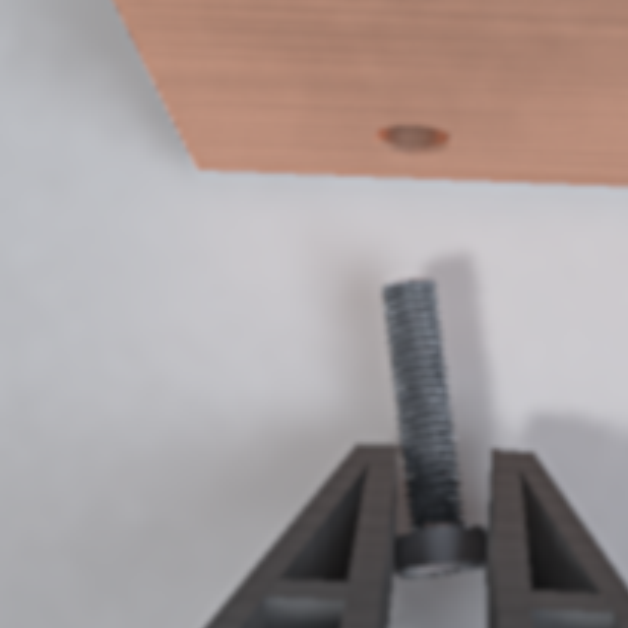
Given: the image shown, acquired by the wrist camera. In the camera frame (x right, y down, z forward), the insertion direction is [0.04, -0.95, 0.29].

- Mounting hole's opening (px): [413, 139]
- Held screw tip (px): [408, 285]
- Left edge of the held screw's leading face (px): [380, 288]
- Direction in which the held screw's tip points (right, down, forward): [-0.12, -0.95, 0.29]
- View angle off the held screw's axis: 75.3°
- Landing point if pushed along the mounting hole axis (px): [415, 154]
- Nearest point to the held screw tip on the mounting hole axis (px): [406, 273]
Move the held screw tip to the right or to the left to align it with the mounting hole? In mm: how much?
Left, 0.3 mm
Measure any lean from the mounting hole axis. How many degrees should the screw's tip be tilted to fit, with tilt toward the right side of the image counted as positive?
9.4°
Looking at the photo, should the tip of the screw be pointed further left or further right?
It should be pointed further right.
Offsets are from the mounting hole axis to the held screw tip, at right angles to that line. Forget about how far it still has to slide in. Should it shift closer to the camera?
Yes
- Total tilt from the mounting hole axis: 9.4°
